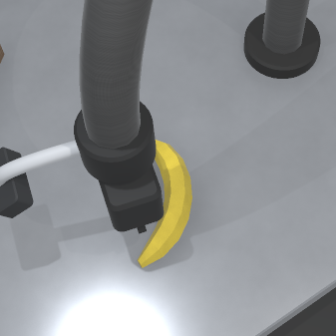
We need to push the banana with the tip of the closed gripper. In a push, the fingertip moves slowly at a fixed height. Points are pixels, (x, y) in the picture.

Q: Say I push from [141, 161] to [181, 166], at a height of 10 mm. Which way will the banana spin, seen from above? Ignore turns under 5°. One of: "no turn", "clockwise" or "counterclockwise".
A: clockwise
